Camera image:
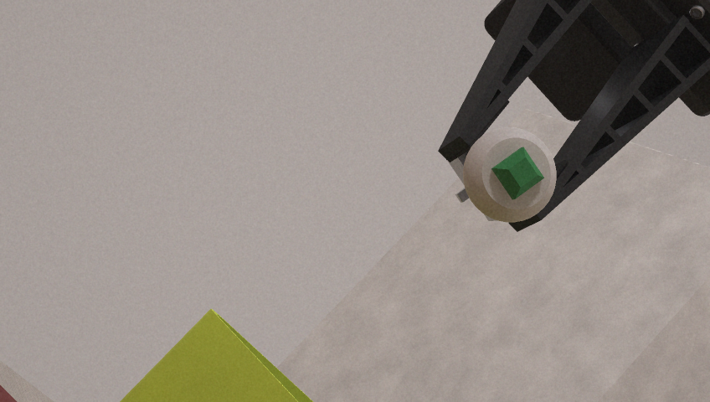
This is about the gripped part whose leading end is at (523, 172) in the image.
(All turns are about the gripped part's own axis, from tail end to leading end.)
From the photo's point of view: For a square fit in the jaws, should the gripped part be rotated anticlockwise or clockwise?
anticlockwise
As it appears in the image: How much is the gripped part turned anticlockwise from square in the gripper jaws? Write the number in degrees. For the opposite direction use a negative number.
-11
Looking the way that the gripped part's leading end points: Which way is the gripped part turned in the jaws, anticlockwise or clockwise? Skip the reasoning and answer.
anticlockwise
